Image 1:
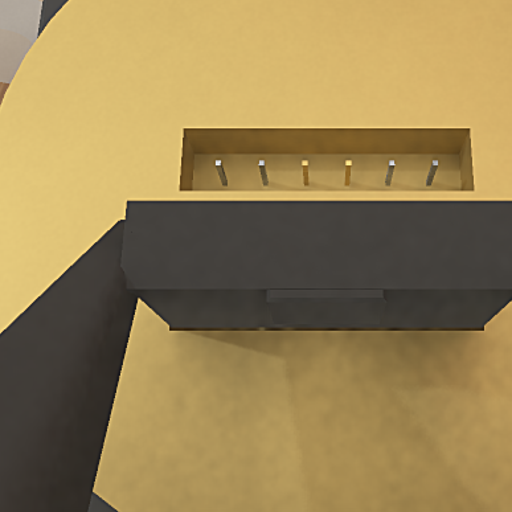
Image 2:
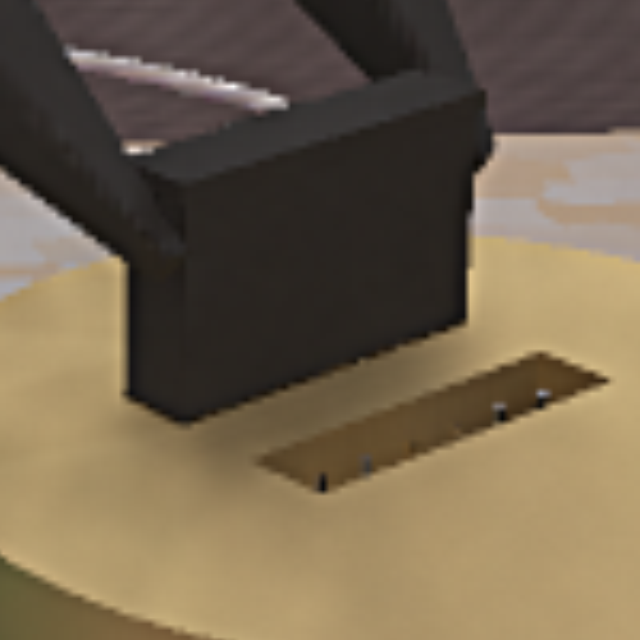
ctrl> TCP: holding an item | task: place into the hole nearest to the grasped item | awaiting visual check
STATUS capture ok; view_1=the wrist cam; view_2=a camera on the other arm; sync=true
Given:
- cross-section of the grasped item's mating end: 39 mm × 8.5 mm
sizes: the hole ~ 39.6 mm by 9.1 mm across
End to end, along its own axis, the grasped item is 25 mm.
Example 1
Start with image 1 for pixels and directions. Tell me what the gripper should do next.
It's lined up and straight, so slide it straight in.
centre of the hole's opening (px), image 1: (326, 294)
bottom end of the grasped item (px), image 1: (326, 294)
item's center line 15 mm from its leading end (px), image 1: (326, 267)
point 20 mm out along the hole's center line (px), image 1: (326, 257)
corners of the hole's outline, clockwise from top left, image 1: (174, 259), (479, 259), (484, 330), (169, 330)
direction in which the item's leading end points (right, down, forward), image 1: [0.00, 0.38, 0.93]
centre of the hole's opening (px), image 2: (298, 359)
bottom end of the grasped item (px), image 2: (298, 357)
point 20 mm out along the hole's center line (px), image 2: (304, 176)
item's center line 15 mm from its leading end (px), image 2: (303, 221)
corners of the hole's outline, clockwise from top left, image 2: (119, 396), (403, 296), (469, 323), (182, 427)
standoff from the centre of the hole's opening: 0.1 mm
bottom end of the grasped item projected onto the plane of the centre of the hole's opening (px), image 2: (298, 359)
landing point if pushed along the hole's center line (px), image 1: (326, 294)
